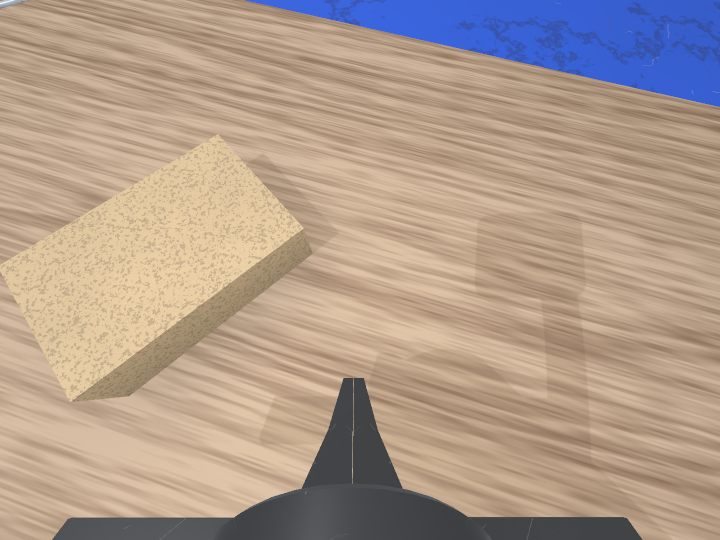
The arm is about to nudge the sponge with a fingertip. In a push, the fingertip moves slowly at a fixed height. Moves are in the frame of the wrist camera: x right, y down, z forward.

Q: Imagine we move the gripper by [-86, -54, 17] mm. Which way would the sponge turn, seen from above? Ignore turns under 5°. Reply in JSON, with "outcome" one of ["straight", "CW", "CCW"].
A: {"outcome": "straight"}

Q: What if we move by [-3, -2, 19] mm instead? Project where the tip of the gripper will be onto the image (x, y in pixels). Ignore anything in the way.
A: [347, 369]

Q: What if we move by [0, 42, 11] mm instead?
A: [353, 480]

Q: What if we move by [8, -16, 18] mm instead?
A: [373, 339]
